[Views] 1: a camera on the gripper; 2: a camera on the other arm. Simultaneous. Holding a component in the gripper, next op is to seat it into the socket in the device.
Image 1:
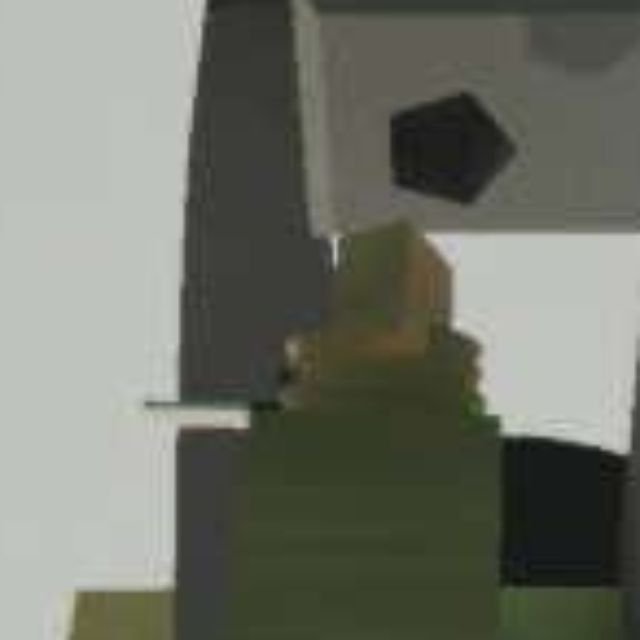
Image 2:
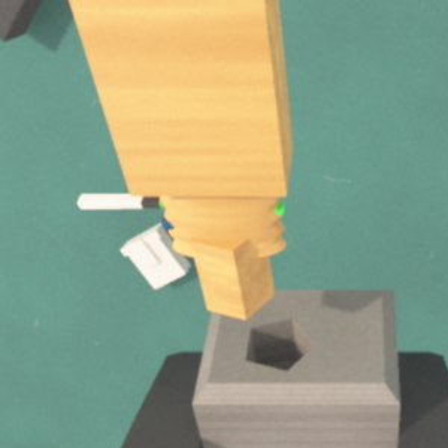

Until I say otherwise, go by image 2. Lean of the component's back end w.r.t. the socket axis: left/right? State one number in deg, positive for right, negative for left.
-1

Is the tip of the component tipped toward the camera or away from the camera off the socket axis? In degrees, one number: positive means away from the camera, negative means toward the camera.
2

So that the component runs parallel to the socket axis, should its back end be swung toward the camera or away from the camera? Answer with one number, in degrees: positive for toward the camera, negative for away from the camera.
-2

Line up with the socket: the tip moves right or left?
right

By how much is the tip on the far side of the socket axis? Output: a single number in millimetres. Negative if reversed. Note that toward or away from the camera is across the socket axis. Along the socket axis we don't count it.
-1.1
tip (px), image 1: [391, 264]
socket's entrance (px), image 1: [448, 150]
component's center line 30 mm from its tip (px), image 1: [369, 585]
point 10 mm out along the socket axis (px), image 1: [446, 233]
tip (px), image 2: [239, 296]
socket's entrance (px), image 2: [278, 343]
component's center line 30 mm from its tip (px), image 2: [196, 79]
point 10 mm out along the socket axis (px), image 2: [272, 291]
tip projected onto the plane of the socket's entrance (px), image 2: [249, 354]
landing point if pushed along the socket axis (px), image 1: [396, 172]

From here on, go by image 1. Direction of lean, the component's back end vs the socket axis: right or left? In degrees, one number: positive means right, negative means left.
-1

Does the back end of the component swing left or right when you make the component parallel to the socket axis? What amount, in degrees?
right, 1 degree
